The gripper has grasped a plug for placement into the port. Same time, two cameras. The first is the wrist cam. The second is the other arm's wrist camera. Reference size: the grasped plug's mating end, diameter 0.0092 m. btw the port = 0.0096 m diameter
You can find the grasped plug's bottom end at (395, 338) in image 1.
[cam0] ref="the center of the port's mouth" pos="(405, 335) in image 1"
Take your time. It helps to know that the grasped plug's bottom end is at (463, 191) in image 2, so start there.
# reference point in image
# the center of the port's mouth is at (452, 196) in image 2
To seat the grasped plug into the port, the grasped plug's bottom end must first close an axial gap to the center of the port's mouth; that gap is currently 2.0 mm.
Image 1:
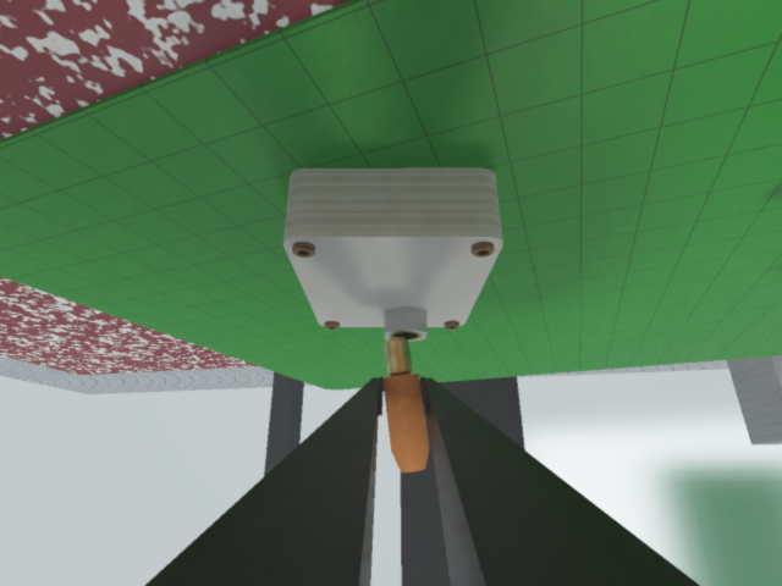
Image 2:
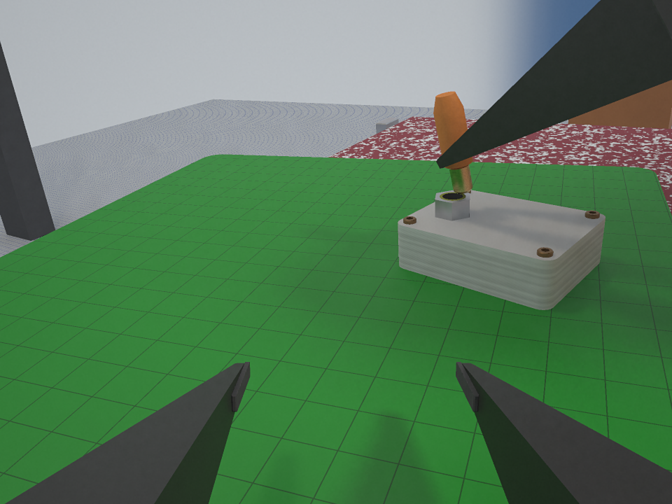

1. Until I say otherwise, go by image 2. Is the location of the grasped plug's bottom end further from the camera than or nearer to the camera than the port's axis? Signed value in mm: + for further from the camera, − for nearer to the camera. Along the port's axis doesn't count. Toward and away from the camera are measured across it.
+1.3
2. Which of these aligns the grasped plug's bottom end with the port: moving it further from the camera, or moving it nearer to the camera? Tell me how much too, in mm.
1.3 mm nearer
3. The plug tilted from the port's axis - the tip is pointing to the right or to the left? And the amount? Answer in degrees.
10.8° right
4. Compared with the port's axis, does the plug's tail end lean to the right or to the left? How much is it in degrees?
10.8° left
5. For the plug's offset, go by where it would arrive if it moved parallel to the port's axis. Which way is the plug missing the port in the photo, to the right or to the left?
It's missing it to the right.
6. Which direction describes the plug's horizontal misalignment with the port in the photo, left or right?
Right
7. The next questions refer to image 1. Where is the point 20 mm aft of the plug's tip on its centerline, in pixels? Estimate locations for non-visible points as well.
(403, 393)
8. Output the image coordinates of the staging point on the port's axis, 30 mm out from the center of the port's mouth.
(406, 416)
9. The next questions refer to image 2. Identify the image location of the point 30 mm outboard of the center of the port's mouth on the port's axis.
(453, 133)
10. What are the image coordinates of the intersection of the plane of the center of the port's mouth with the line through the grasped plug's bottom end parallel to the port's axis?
(463, 195)
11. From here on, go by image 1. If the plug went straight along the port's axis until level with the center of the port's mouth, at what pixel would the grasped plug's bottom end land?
(395, 333)
